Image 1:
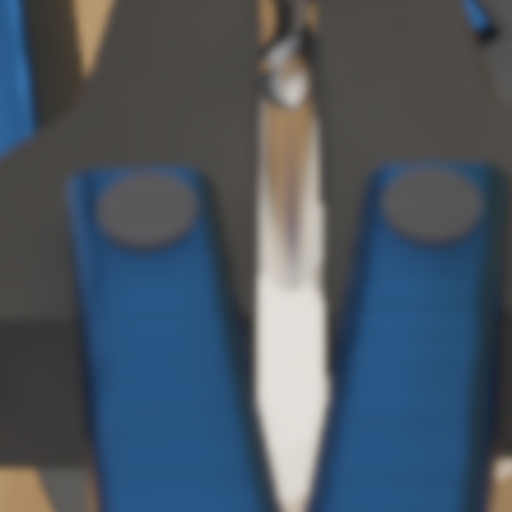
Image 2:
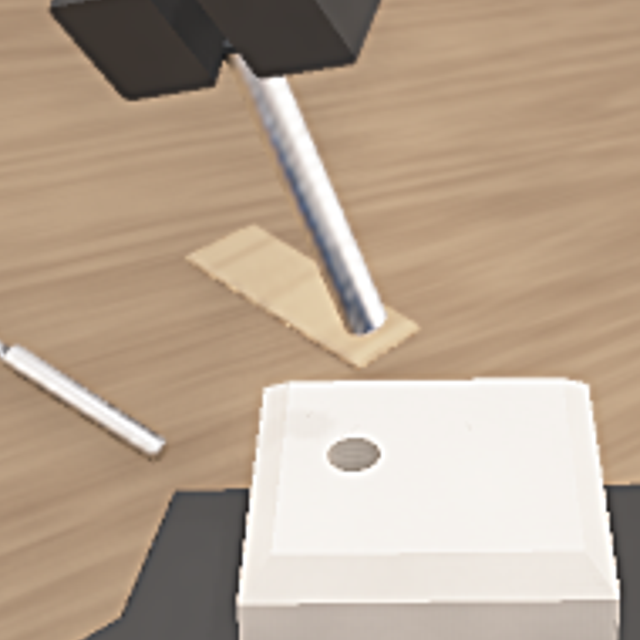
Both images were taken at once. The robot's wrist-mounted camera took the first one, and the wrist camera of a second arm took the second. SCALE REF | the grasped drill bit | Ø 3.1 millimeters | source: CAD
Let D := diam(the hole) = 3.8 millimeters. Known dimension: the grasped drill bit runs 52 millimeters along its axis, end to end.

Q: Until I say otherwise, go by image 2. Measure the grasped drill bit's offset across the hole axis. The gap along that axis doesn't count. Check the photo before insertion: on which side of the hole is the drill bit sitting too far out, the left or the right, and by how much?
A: The right, 1.2 mm

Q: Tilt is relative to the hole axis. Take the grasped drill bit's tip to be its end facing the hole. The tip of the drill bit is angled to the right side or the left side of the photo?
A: It is angled to the right side.

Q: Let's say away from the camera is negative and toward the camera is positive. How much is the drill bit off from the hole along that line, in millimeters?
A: -2.3 mm

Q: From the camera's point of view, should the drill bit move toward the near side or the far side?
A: Toward the near side.

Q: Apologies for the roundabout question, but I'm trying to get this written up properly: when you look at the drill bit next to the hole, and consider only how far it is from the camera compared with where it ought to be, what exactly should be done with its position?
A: Move it closer to the camera
